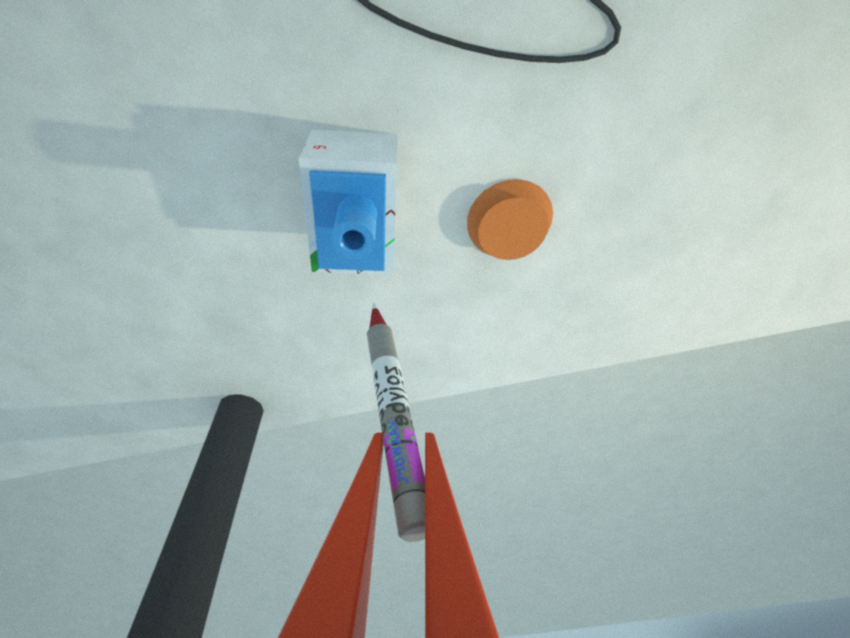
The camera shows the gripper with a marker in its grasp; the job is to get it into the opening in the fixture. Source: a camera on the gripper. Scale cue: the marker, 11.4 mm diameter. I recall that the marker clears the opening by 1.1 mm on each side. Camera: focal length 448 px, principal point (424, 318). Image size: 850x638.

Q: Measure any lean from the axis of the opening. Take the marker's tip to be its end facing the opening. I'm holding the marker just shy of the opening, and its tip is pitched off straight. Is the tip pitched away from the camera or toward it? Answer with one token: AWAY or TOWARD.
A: AWAY

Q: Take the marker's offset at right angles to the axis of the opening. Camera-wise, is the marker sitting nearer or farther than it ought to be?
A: nearer

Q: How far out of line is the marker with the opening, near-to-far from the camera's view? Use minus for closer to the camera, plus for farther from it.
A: -7.8 mm

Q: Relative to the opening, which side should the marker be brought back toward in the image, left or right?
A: Left

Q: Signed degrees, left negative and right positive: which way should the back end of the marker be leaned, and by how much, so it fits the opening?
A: -9°

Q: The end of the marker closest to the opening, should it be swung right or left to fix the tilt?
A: It should be swung right.

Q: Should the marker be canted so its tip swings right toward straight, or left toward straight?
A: Right
